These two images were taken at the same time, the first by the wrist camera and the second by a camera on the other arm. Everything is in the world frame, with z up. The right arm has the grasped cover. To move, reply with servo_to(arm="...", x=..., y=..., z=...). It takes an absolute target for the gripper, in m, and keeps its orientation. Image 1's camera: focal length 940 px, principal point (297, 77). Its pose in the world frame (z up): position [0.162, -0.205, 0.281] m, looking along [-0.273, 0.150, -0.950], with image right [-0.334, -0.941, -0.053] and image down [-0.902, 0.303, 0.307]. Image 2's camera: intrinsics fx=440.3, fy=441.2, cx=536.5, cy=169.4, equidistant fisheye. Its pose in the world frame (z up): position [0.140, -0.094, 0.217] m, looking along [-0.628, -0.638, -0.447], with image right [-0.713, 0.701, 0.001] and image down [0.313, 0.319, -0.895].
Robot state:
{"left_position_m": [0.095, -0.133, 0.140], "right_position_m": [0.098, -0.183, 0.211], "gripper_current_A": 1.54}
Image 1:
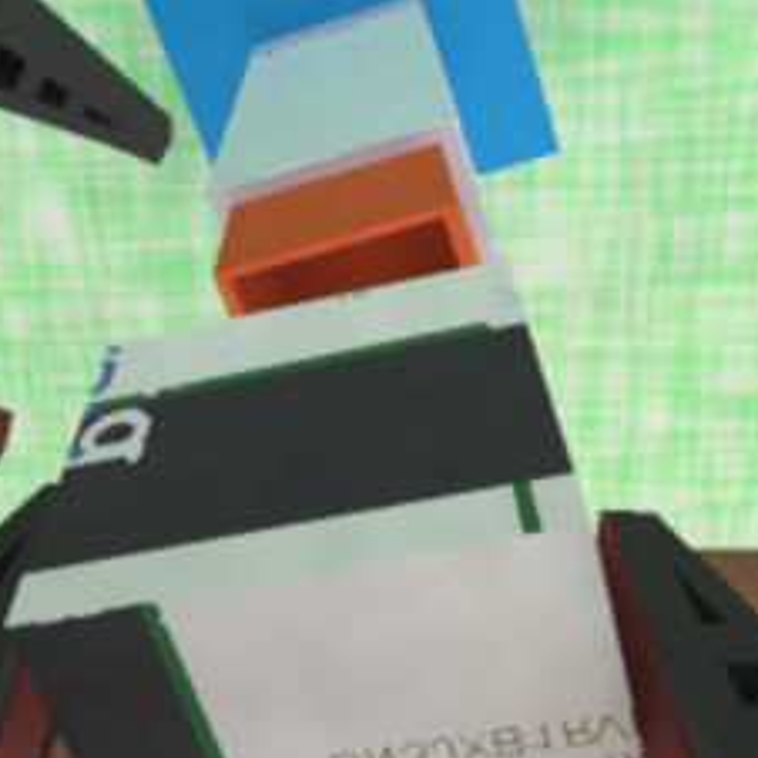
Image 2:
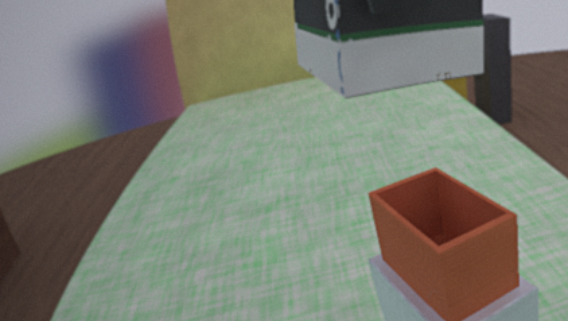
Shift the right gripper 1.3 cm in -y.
servo_to(arm="right", x=0.098, y=-0.196, z=0.211)
